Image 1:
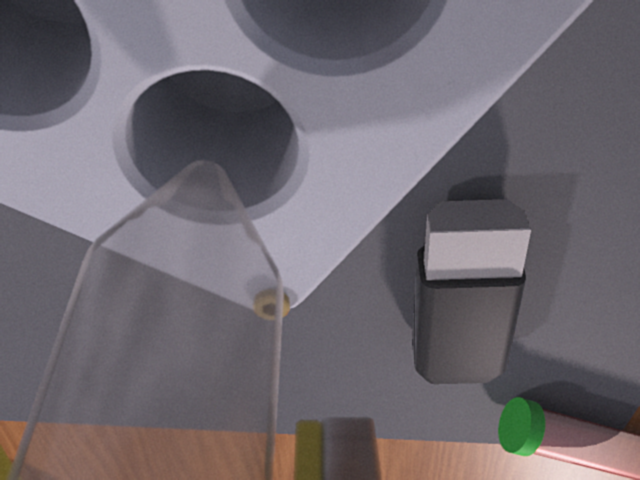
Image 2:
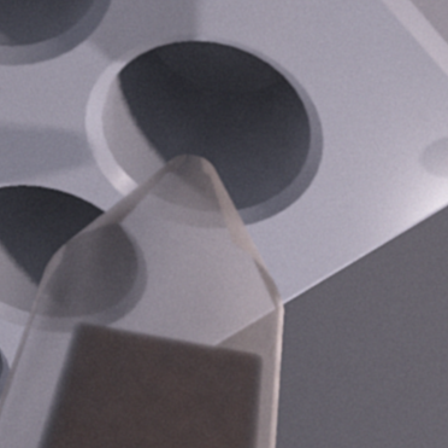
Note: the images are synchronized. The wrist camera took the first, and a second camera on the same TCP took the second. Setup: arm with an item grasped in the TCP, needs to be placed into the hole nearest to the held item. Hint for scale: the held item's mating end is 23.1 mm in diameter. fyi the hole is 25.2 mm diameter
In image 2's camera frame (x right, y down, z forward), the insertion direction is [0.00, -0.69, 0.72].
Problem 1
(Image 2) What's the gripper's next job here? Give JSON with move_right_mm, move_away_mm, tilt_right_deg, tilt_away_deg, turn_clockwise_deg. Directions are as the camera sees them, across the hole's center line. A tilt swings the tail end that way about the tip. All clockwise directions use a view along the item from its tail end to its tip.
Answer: {"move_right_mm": 0.9, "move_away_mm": 0.1, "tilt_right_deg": 0, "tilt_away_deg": 0, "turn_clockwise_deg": 0}
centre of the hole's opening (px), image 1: (211, 152)
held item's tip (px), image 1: (205, 177)
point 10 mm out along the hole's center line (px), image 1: (203, 197)
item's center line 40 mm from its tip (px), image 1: (155, 435)
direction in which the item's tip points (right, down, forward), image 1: [0.00, -0.69, 0.72]
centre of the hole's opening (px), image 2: (205, 140)
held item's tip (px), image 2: (190, 174)
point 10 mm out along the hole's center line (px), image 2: (195, 194)
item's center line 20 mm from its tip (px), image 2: (165, 304)
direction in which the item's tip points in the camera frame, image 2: [0.00, -0.69, 0.72]
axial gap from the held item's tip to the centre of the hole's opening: 6.9 mm
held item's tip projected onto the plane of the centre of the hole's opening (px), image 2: (198, 138)
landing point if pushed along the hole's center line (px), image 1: (211, 147)
